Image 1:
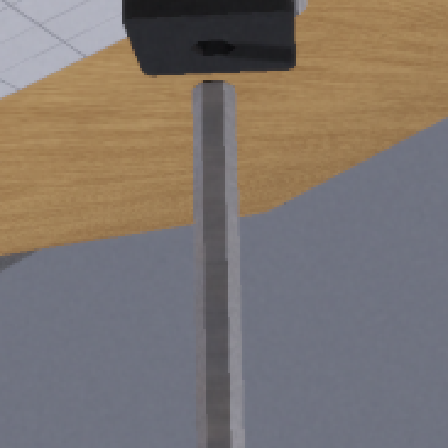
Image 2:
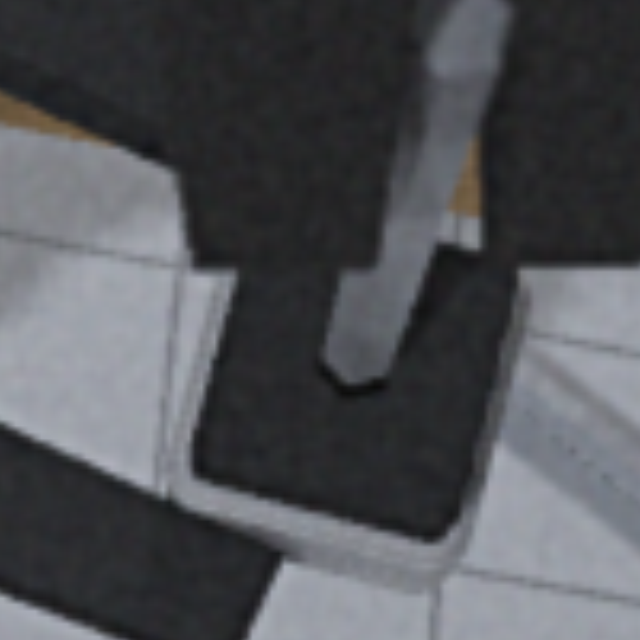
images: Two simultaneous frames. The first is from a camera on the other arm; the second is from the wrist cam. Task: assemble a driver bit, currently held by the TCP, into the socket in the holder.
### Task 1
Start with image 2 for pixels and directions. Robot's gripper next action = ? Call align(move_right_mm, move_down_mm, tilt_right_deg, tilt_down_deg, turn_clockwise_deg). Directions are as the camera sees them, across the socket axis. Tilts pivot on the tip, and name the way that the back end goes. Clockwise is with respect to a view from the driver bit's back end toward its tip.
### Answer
align(0.0, 0.0, 0, 0, 0)
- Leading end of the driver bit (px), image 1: (213, 85)
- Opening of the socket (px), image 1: (212, 48)
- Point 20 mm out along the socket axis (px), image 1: (217, 230)
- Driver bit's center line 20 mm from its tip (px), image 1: (217, 272)
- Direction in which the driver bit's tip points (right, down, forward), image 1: [0.01, -0.92, 0.40]
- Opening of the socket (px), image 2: (355, 361)
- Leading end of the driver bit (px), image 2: (358, 349)
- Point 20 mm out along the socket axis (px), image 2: (372, 300)
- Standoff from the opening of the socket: 4.3 mm
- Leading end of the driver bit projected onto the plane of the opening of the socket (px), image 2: (355, 361)
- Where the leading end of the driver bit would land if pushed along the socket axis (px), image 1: (213, 48)
